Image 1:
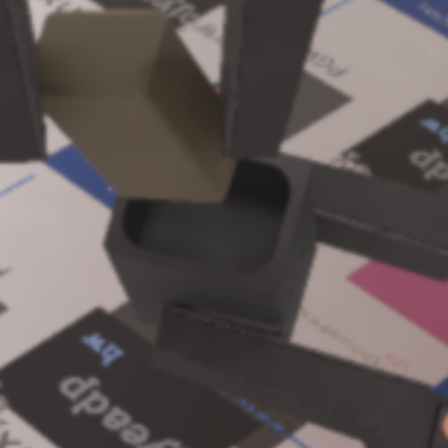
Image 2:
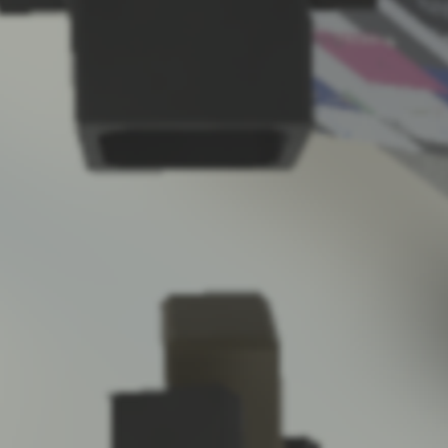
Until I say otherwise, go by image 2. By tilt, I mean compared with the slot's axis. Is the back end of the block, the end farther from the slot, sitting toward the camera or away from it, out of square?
Away from it

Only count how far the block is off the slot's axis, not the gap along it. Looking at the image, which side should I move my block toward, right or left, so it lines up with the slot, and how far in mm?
Left, 1.4 mm

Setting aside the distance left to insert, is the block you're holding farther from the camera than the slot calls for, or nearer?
Farther
